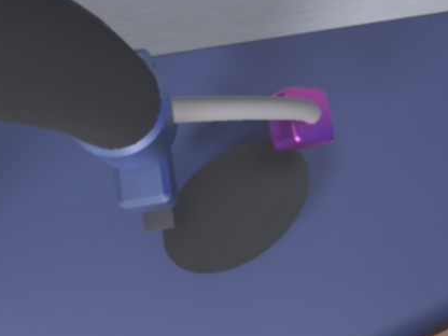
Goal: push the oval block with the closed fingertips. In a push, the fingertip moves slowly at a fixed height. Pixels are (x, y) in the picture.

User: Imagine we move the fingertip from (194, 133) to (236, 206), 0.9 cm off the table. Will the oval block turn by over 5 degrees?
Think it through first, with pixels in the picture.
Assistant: In the picture, it goes mostly down.
The center of mass is at (236, 207).
The push's line passes through the center of mass.
Pushing down, through the center of mass, slides it with almost no turn.
Answer: No
